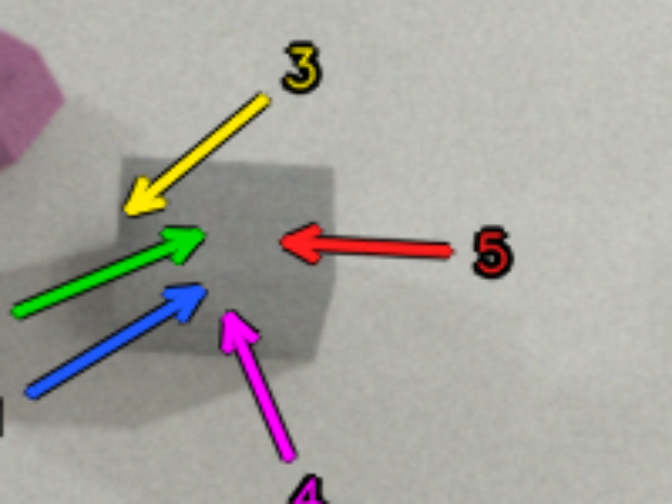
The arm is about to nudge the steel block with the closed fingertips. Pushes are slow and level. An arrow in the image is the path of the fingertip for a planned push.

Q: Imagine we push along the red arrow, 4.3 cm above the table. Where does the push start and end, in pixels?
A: From [446, 251] to [288, 242]

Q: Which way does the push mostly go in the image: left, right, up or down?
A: left

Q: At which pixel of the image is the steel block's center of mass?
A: [219, 260]

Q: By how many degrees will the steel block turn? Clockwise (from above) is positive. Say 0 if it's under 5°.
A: 0
